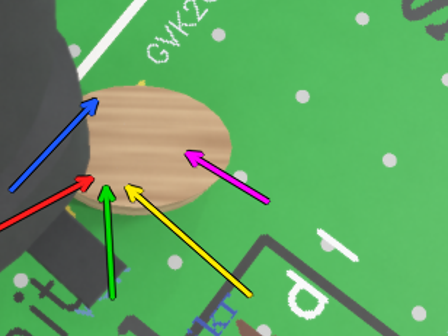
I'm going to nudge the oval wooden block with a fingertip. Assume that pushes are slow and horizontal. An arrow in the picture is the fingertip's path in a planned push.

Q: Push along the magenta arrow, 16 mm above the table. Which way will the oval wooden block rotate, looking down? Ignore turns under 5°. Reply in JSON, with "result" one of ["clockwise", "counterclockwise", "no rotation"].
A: {"result": "counterclockwise"}
